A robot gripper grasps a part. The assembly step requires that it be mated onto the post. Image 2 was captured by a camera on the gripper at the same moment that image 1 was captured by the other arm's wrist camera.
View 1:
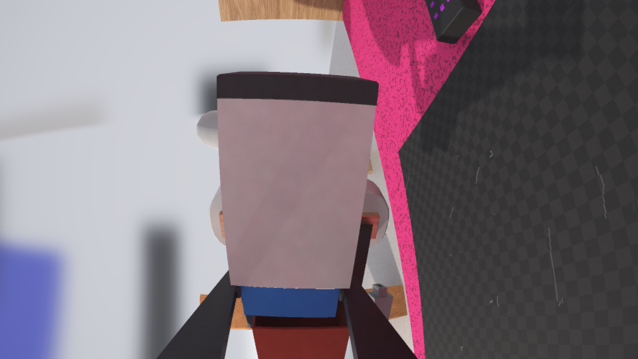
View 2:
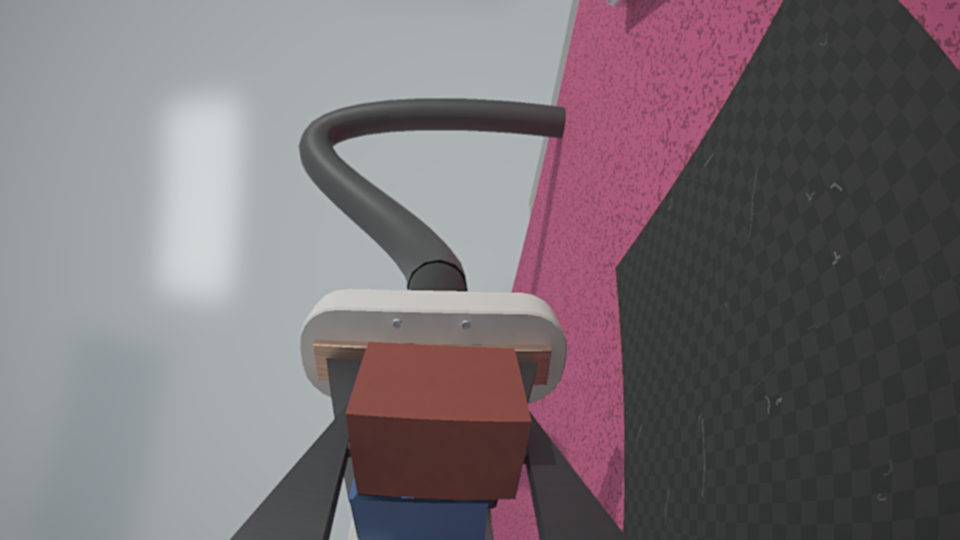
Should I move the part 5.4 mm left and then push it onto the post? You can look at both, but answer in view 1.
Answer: Not yet. Swing the part's tail end 3° closer to the camera, pivoting on its leading end. Then make that move, and guide it straight on.
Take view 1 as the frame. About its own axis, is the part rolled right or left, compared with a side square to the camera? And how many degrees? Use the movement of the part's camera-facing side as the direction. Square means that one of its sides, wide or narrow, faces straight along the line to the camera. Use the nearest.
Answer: Right, 1°
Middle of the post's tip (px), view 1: x=290, y=293
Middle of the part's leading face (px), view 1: x=300, y=301
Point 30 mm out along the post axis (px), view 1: x=289, y=331
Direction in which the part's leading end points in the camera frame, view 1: [0.04, -0.90, -0.43]
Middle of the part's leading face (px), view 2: x=437, y=456
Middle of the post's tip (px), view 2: x=420, y=468
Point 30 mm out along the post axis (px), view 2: x=417, y=391
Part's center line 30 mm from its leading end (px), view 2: x=439, y=380
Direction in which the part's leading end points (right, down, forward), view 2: [-0.07, 0.93, 0.37]
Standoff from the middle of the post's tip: 4.8 mm
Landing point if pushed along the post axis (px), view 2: x=437, y=467
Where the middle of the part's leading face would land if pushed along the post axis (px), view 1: x=301, y=294
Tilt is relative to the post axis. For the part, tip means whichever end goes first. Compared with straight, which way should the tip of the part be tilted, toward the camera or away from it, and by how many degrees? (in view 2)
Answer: Toward the camera, 3°
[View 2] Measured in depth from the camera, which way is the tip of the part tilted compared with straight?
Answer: Away from the camera
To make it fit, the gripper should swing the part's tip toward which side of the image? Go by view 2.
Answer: Right
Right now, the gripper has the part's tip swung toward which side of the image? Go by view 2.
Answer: Left
